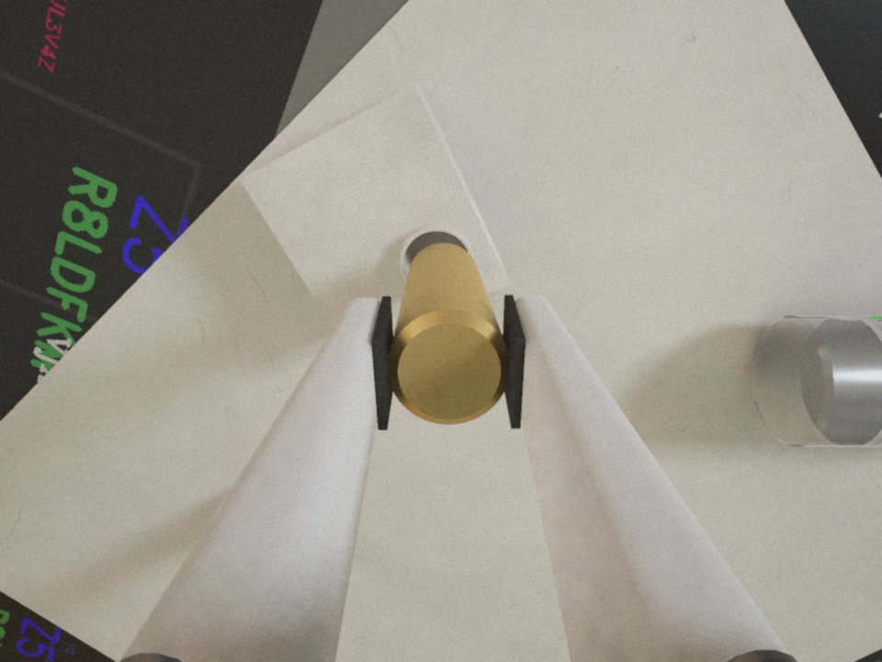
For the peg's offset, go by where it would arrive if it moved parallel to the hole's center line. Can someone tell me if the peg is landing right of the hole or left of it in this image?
It's landing right of it.
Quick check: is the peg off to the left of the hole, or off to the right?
It's off to the right.
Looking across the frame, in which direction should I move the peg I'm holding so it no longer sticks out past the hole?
To the left.
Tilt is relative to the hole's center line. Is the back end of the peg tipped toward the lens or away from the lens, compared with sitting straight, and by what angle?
Toward the lens, 7°
